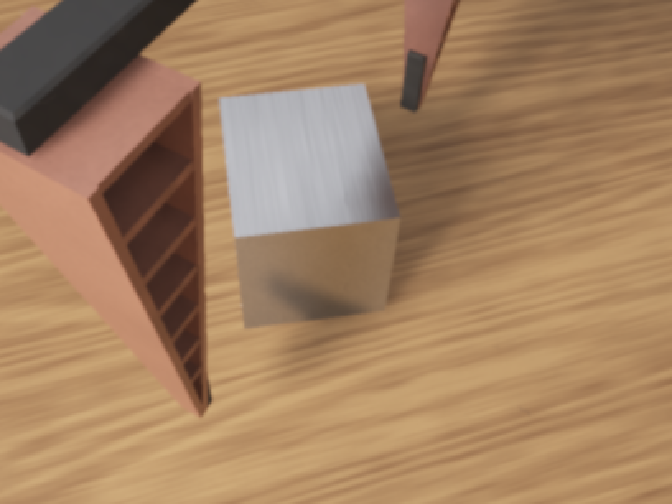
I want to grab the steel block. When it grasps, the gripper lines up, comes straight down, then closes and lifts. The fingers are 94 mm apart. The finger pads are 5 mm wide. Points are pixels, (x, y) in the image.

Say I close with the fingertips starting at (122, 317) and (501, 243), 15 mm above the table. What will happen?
It's held firmly, and lifts cleanly.
